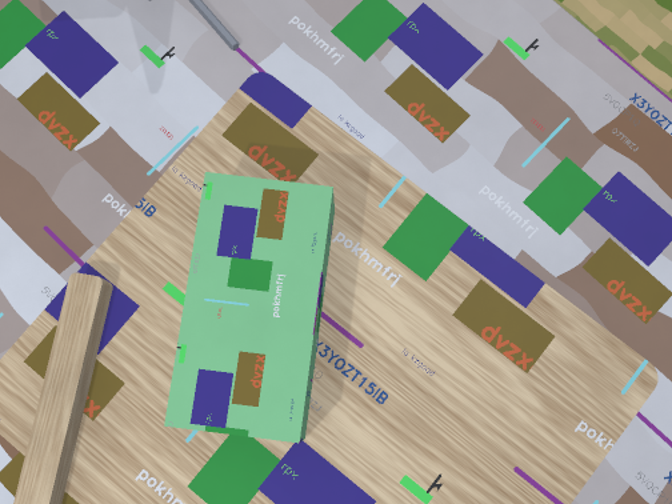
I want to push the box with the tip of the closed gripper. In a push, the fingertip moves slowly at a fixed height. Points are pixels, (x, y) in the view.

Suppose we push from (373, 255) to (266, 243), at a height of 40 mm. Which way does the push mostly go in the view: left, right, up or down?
left

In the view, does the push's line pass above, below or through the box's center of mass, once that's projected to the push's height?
Above it

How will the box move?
It slides, and turns counterclockwise by about 25° (seen from above).
